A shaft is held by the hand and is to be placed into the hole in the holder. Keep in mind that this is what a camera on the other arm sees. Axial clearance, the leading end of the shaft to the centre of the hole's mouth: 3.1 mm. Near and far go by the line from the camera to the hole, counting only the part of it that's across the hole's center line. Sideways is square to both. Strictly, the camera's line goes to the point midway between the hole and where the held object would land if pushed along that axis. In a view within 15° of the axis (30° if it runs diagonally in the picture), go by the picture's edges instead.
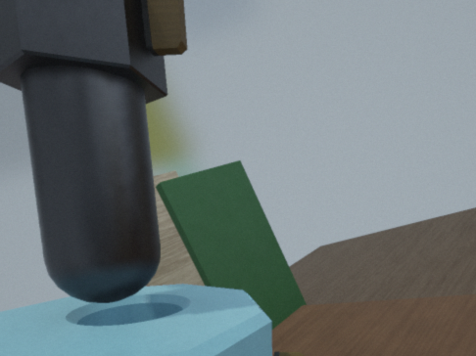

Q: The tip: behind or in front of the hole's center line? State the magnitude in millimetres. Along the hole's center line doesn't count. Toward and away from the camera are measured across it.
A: In front, 3 mm
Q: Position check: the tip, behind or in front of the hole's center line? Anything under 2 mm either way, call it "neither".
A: In front
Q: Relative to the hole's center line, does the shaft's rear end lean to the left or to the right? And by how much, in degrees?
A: Left, 4°
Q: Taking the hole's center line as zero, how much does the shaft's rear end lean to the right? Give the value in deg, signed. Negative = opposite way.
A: -4
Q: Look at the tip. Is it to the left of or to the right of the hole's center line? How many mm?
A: Left, 4 mm
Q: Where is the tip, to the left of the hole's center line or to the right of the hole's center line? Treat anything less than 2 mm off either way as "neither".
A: Left
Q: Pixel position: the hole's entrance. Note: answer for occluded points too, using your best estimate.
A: [133, 307]
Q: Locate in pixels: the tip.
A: [112, 300]
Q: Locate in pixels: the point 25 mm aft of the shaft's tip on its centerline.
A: [100, 196]
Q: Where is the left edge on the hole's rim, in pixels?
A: [76, 314]
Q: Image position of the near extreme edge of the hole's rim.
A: [135, 320]
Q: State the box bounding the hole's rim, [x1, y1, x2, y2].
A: [76, 295, 182, 322]
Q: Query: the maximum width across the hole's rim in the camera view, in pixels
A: 108 px
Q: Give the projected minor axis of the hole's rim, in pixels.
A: 23 px
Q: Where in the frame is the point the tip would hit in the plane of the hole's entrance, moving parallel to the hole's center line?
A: [113, 313]
